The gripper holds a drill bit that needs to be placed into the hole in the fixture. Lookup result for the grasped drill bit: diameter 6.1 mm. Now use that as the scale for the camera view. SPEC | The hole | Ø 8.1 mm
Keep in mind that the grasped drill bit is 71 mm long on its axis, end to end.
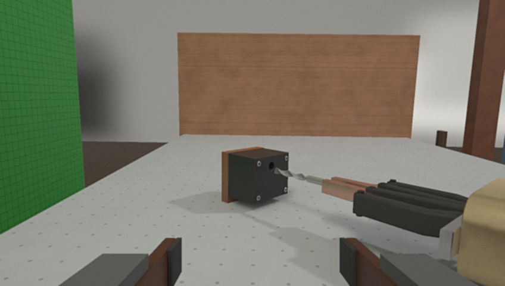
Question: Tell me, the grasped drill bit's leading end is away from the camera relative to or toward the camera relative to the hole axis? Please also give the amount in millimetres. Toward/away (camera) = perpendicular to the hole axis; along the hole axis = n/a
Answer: toward, 1.2 mm
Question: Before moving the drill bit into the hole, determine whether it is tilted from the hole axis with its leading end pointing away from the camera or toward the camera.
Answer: away
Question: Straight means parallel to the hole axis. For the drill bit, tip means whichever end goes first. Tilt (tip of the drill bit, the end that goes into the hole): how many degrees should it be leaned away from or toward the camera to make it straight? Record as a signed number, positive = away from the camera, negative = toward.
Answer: -4°
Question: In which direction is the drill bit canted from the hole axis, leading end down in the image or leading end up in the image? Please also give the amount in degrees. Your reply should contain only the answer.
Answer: up, 1 degree
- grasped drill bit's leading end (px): (275, 170)
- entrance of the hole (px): (271, 166)
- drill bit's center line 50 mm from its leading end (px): (318, 181)
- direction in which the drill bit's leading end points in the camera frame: [-0.66, -0.13, 0.74]
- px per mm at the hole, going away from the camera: 0.7
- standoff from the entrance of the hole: 7.2 mm
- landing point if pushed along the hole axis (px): (270, 169)
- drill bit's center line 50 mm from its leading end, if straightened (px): (320, 180)
